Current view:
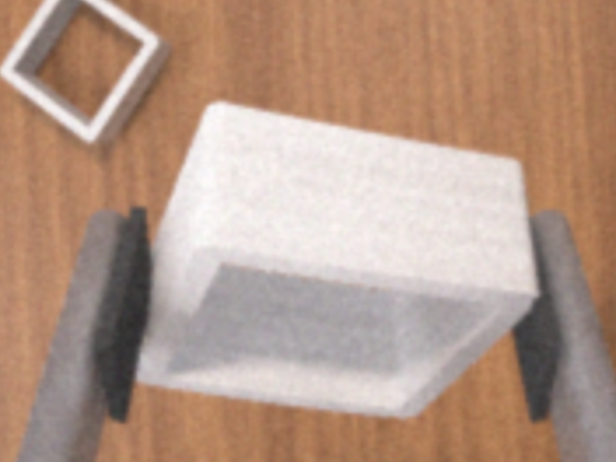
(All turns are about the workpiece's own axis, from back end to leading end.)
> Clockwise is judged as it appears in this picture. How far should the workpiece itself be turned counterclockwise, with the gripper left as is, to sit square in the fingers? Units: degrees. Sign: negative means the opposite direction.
18.4
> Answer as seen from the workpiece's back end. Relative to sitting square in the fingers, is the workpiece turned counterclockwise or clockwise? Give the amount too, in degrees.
18.4° clockwise
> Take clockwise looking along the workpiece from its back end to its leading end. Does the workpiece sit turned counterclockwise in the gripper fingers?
No
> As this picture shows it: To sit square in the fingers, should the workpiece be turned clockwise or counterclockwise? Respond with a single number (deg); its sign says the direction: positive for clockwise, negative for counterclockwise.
-18.4
